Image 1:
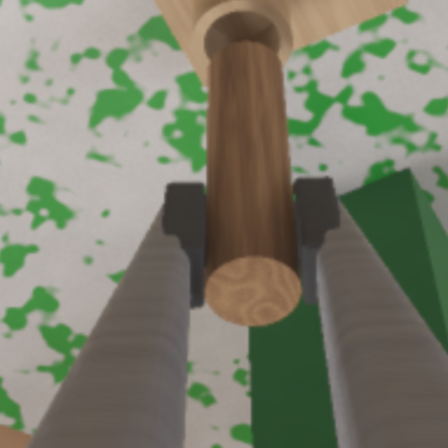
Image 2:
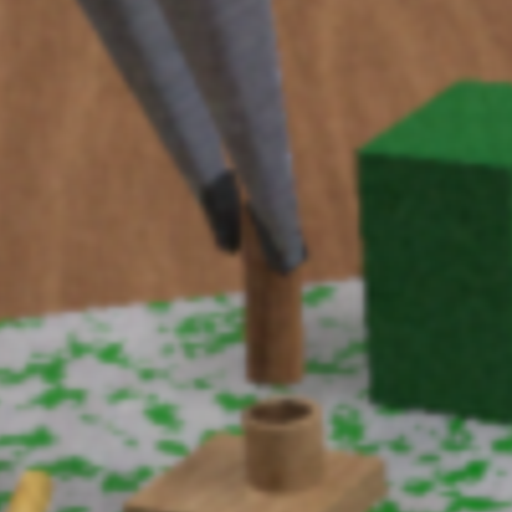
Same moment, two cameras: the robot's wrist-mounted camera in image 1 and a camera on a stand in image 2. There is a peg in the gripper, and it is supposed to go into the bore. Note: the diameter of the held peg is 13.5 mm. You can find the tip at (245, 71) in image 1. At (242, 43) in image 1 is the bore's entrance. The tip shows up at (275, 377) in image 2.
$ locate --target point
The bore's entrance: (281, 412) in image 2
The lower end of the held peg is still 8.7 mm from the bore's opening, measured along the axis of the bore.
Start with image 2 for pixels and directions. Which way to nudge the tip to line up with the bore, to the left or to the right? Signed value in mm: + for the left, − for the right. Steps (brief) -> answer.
Tip at (275, 377), bore at (281, 412)
Gap along the axis ≈ 8.7 mm
Pushed straight in, it lands at (277, 412)
Its miss has a component of 3.8 px to the left
Scale that way ≈ 4.34 px/mm
Offset = 3.8 / 4.34 = 0.9 mm
Answer: -0.9
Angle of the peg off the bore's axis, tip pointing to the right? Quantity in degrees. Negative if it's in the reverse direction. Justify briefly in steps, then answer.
Tip at (275, 377)
20 mm back along its center line: (272, 292)
If it were straight, that would be at (268, 293)
The difference has a component of 4.5 px to the right
At about 4.44 px/mm, that's 4.5 / 4.44 = 1.0 mm
Its tail end leans asin(1.0 / 20) = 3° that way, so its tip points to the left
Answer: -3
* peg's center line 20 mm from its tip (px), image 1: (248, 165)
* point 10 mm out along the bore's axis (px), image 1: (243, 81)
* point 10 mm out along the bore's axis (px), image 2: (278, 371)
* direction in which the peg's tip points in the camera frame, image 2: [0.00, 0.86, 0.51]
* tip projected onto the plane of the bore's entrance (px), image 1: (243, 39)
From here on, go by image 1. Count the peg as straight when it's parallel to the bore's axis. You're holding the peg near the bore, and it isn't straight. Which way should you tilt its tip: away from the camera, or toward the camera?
away
